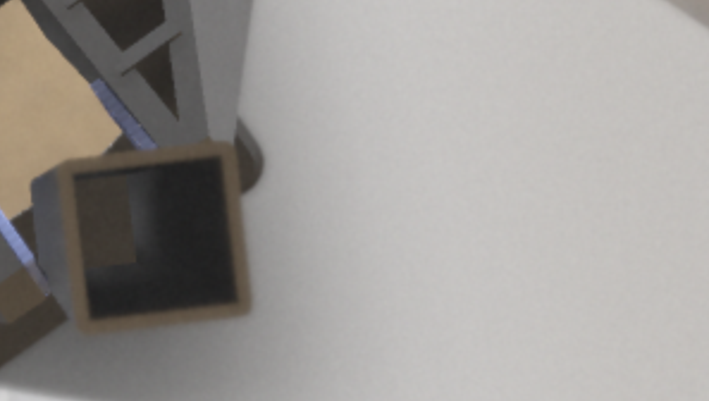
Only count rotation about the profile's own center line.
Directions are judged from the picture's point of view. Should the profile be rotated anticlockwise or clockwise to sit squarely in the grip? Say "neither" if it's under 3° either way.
anticlockwise
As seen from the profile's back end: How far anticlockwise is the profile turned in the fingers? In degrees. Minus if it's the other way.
+29
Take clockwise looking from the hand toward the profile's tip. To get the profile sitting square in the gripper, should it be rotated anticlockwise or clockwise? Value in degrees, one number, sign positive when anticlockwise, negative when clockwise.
-29
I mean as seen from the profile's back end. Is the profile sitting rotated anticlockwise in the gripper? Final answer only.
yes
